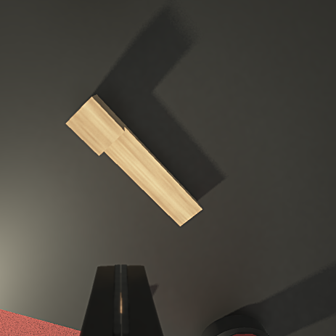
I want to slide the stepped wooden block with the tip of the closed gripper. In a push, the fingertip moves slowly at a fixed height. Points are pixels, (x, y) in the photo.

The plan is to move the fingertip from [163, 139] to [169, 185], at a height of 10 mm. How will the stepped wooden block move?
It slides, and turns clockwise by about 10° (seen from above).
